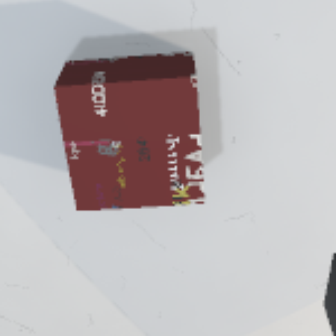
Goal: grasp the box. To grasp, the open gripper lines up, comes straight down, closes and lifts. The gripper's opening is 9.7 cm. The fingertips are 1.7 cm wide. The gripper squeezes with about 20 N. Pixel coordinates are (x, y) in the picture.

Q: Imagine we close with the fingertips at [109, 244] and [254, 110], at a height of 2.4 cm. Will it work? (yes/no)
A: no
